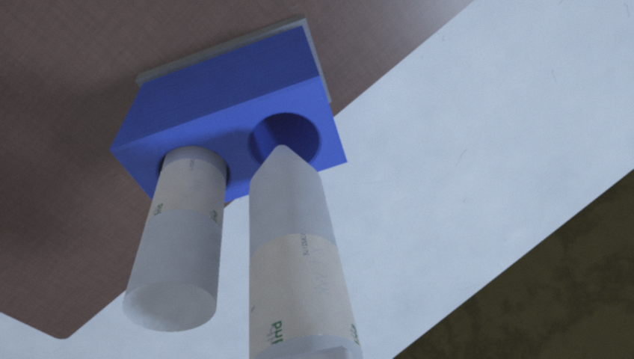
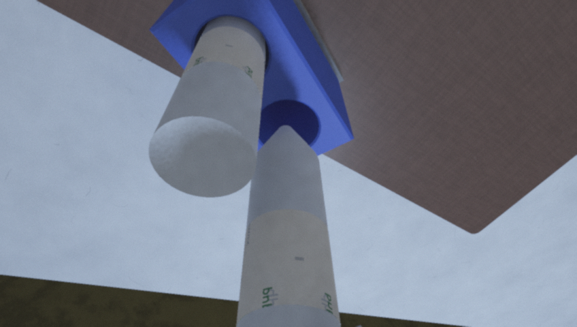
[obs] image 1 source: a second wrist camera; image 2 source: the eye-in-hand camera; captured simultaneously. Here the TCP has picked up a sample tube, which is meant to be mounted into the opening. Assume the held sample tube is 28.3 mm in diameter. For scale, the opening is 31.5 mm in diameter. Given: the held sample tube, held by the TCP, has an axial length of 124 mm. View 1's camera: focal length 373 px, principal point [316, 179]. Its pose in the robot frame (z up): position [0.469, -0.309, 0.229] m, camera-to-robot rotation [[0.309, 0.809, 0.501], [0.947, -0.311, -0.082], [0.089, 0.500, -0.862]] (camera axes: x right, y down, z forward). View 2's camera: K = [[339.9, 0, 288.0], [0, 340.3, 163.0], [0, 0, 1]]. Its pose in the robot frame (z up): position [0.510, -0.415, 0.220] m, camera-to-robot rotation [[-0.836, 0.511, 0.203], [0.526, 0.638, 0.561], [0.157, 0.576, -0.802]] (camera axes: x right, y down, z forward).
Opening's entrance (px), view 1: [285, 144]
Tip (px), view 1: [281, 151]
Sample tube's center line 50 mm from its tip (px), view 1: [291, 236]
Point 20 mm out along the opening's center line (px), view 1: [288, 172]
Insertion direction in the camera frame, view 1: [-0.14, -0.63, 0.77]
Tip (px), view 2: [285, 131]
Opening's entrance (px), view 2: [287, 128]
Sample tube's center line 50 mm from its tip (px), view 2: [286, 210]
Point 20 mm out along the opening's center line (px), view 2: [287, 154]
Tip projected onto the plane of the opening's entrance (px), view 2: [285, 126]
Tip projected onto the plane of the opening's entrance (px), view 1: [281, 146]

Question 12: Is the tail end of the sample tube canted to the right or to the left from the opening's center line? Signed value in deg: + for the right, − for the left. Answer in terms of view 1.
0.0

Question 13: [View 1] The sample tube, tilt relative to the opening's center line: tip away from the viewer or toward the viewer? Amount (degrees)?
0.0 degrees

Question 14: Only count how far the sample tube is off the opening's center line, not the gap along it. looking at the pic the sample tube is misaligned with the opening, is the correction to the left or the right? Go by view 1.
to the right

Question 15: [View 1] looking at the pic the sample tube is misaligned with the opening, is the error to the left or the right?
to the left

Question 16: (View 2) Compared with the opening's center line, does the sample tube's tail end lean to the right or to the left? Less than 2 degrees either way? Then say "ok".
ok
